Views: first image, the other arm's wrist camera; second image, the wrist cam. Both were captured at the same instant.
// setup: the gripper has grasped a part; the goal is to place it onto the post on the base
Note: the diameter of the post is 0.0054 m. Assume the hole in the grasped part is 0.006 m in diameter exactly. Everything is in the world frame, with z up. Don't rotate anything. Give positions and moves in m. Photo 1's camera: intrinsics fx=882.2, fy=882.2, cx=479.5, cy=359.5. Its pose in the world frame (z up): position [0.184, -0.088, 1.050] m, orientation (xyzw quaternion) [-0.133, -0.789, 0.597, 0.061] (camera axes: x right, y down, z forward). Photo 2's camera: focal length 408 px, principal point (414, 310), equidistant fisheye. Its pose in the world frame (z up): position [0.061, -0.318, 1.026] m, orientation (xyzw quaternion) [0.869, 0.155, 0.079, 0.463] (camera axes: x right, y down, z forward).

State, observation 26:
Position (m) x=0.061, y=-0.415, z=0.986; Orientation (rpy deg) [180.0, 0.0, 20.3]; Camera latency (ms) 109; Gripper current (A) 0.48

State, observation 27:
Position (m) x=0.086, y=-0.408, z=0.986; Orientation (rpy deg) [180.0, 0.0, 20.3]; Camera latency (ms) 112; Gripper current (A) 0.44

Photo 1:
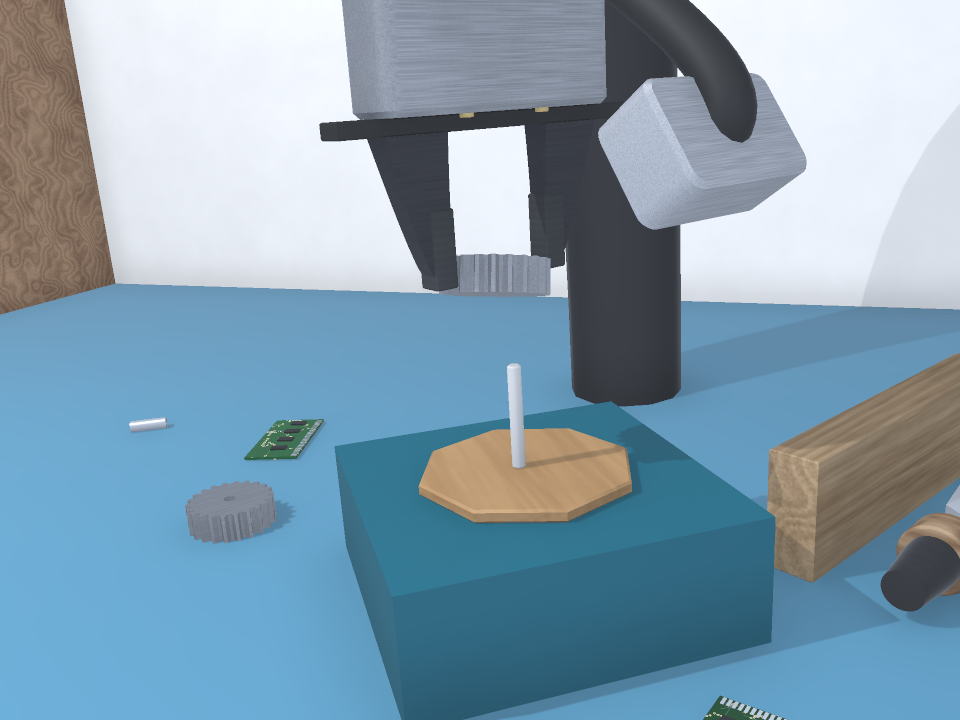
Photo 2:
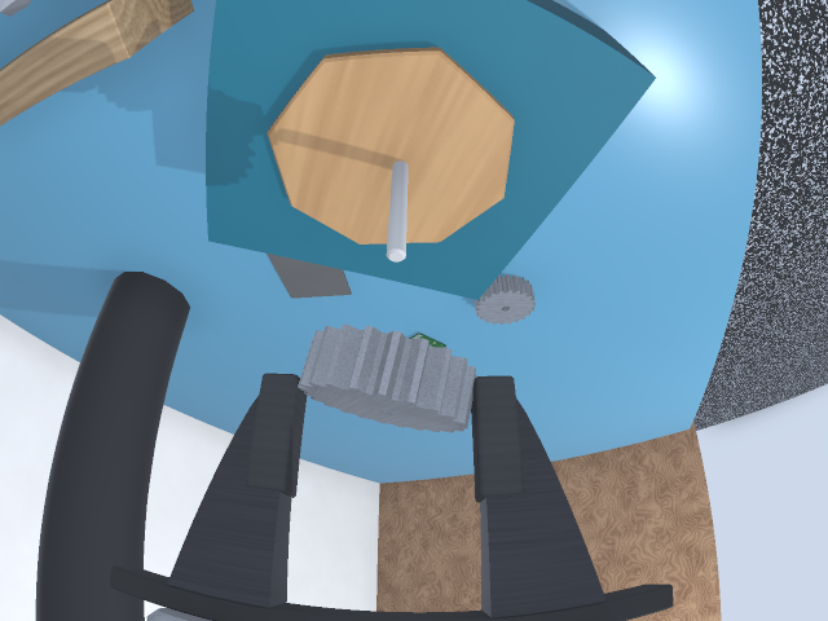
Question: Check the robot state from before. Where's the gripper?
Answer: x=0.086, y=-0.408, z=0.986

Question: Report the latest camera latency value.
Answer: 112 ms
